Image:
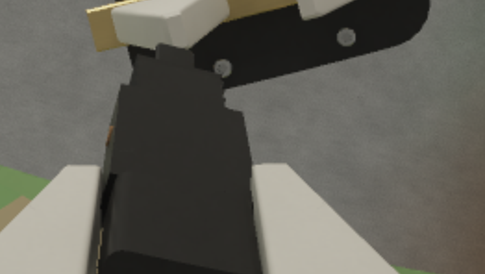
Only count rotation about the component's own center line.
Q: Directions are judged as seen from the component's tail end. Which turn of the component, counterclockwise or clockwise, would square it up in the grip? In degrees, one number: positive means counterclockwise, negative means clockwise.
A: 15
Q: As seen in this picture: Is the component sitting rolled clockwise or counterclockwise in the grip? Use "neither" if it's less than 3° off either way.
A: Clockwise
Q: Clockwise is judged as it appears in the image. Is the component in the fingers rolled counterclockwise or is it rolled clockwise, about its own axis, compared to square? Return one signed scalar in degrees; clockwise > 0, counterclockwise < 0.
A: 15
